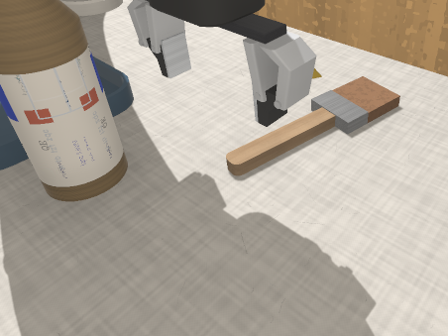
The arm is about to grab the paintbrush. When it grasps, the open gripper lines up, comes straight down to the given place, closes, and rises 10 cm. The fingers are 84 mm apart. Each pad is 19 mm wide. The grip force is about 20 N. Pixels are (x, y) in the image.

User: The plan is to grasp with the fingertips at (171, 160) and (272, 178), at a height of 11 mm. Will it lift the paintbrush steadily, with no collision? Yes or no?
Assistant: No
